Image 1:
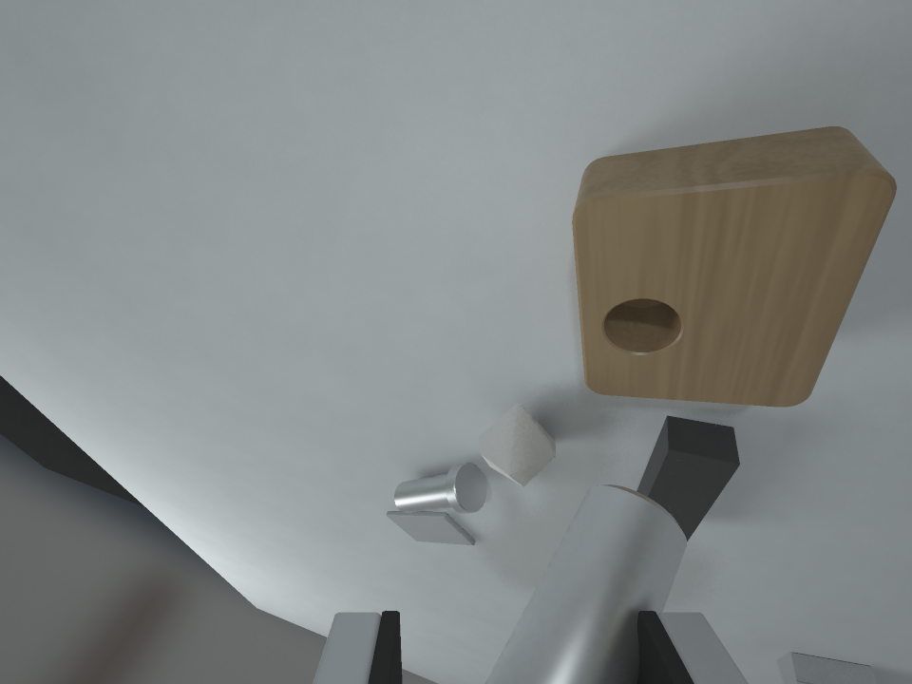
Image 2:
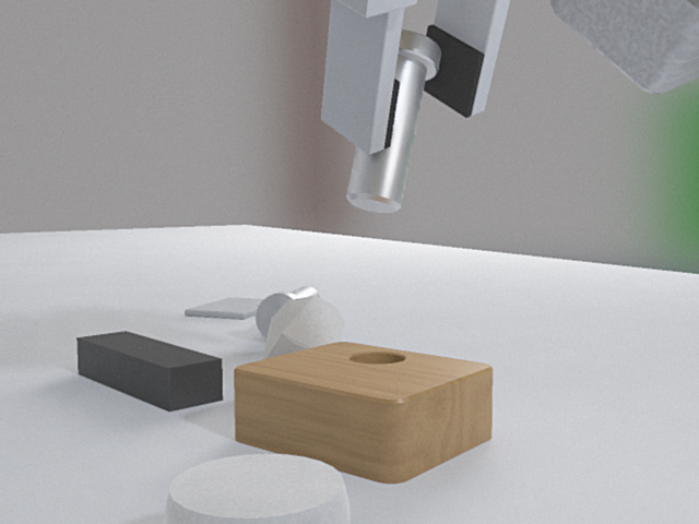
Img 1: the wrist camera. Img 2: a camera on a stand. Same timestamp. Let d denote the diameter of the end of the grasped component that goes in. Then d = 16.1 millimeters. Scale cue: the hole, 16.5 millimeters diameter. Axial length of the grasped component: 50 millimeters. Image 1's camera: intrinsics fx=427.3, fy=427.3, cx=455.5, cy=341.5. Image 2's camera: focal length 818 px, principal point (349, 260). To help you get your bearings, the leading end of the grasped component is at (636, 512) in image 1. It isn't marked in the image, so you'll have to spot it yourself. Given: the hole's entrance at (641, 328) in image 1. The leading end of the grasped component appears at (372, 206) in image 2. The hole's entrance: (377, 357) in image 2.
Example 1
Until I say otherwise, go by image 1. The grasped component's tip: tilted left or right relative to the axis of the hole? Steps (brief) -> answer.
Tip at (636, 512)
20 mm back along its center line: (583, 630)
If it were straight, that would be at (633, 653)
The difference has a component of 53.0 px left
At about 7.98 px/mm, that's 53.0 / 7.98 = 6.6 mm
Its tail end leans asin(6.6 / 20) = 19° that way, so its tip points right
Answer: right
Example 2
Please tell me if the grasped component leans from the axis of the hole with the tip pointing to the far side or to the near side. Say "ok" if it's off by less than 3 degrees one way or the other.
ok
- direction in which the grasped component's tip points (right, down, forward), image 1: [0.59, -0.64, 0.50]
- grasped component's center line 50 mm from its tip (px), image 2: (404, 47)
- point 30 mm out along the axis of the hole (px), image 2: (376, 255)
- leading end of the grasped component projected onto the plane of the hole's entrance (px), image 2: (373, 356)
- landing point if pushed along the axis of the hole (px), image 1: (639, 334)
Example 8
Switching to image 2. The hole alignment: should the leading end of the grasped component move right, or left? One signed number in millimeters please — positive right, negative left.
1.2
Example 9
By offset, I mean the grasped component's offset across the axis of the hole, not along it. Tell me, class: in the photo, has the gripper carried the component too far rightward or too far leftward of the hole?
It has carried it too far leftward.
